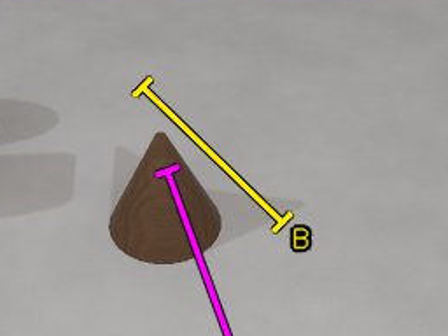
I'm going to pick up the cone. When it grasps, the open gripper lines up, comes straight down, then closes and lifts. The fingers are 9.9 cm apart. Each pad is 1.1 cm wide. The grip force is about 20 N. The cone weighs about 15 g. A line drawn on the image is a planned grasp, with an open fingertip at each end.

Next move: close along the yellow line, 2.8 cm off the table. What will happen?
The fingers miss it, and close on air.
